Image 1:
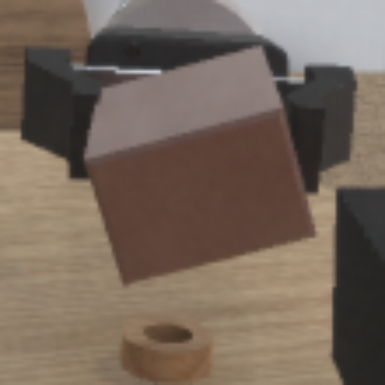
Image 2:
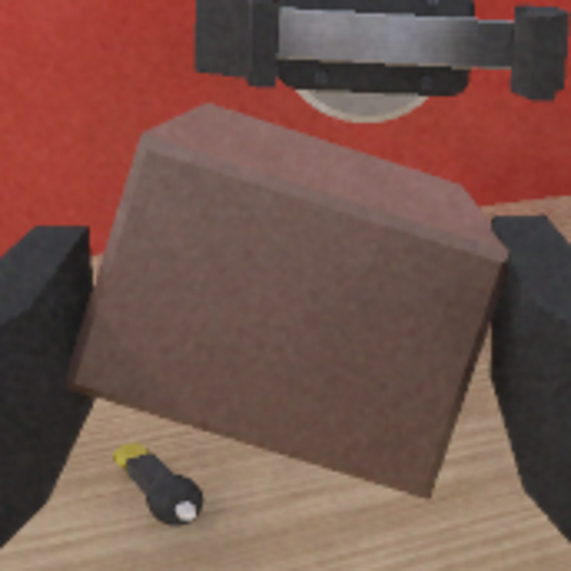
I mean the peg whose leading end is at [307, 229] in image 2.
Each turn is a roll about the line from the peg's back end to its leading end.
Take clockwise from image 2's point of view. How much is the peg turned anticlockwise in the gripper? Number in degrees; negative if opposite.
-19

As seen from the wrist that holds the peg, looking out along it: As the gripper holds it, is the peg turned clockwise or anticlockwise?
Clockwise

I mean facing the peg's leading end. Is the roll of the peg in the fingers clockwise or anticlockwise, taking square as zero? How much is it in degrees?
19° anticlockwise

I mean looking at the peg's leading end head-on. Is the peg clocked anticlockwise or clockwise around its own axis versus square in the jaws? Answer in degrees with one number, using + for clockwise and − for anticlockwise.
-19
